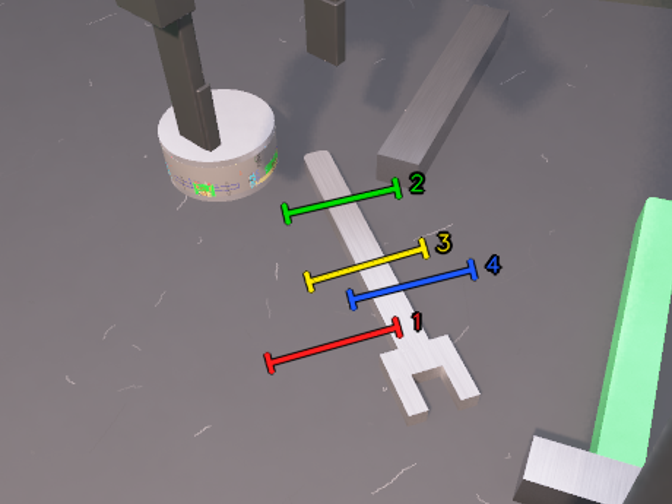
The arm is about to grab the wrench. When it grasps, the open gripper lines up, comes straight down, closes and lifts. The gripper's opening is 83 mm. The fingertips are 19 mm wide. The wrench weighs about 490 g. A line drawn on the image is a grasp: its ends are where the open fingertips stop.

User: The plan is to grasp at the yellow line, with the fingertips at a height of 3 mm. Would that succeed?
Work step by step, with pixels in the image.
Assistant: Open fingertips: [308, 281] and [423, 248]
Way in: clear.
The fingers overlap it by 9 mm from their tips.
Width at the pads: 19 mm
Once gripped, the pads press on it head-on.
Weight: about 490 g
Center of mass: [376, 278], 16 mm horizontally from the middle of where it's gripped
The pads can hold that.
Answer: Yes.
